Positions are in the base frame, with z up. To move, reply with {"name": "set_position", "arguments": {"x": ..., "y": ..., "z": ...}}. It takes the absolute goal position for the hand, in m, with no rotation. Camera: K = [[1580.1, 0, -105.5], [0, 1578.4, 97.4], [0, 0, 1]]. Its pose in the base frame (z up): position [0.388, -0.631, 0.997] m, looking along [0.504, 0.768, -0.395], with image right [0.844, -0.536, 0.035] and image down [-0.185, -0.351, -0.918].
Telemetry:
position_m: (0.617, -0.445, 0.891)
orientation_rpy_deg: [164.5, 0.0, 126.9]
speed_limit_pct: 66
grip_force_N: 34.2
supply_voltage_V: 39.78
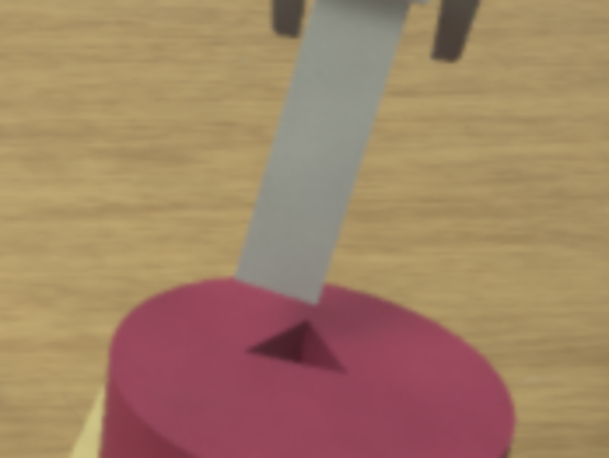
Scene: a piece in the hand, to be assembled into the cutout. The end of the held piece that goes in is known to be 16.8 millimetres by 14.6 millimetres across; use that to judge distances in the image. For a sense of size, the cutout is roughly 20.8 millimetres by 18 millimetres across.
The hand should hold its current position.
{"name": "set_position", "arguments": {"x": 0.617, "y": -0.445, "z": 0.891}}
